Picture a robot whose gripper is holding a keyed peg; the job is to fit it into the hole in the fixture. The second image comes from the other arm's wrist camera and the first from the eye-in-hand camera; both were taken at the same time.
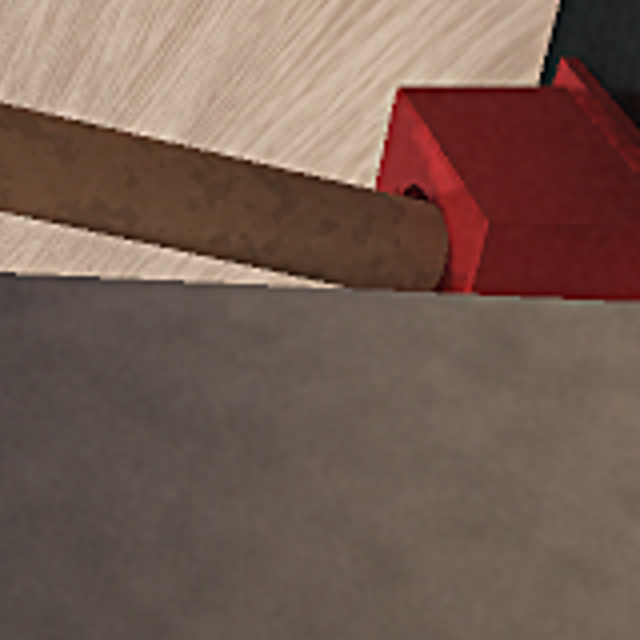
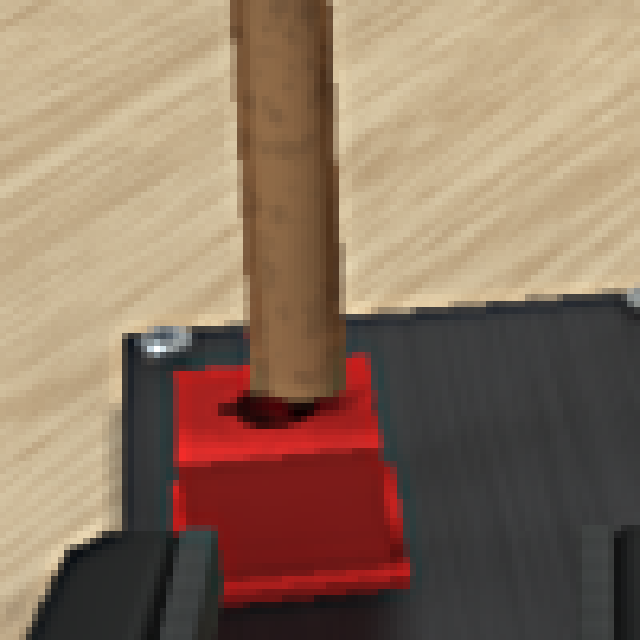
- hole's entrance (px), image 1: x=416, y=236
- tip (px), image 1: x=416, y=251
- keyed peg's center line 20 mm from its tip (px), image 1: x=211, y=204
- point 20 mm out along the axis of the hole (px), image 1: x=196, y=234
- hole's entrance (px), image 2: x=275, y=406
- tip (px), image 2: x=305, y=387
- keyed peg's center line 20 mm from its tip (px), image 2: x=297, y=204
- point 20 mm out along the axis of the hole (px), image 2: x=257, y=242
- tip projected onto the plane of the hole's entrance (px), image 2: x=306, y=398
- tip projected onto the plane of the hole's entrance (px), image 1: x=432, y=251
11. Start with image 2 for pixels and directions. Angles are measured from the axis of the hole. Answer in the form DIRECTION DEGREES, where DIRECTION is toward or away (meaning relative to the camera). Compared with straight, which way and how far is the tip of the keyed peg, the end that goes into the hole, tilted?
toward 16
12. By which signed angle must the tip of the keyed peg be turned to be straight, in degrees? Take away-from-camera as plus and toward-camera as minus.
+16°
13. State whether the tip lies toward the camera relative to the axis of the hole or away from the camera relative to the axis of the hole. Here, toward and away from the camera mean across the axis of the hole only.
away
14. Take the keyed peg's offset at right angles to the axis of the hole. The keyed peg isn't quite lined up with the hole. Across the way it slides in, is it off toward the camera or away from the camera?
away
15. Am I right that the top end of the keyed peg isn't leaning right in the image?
No
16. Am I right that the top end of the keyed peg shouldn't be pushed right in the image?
Yes
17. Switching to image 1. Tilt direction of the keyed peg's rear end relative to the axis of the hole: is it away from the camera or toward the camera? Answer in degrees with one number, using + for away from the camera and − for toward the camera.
-12
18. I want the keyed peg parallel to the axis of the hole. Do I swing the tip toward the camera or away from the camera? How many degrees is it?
toward, 12 degrees
